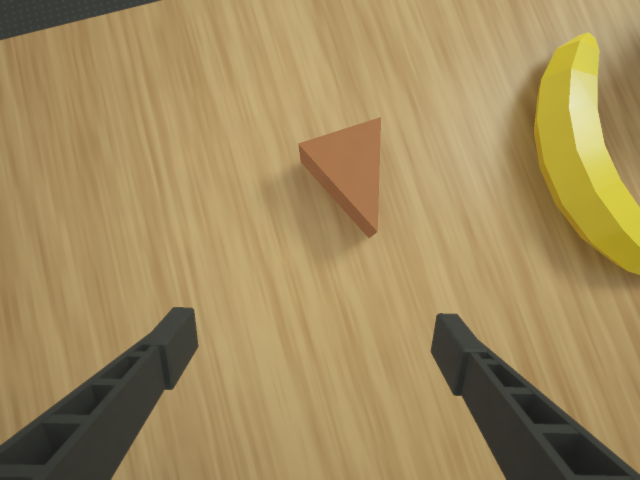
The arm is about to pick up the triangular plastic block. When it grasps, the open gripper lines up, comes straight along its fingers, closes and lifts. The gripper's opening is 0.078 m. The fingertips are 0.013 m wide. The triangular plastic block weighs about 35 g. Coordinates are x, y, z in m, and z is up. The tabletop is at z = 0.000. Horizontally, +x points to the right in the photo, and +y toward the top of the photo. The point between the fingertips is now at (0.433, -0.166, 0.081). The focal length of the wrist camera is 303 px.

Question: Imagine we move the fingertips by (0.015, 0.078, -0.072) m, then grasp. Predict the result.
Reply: It's held firmly, and lifts cleanly.

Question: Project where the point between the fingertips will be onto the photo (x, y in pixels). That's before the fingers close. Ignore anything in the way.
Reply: (340, 175)

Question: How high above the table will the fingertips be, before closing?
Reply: 0.009 m
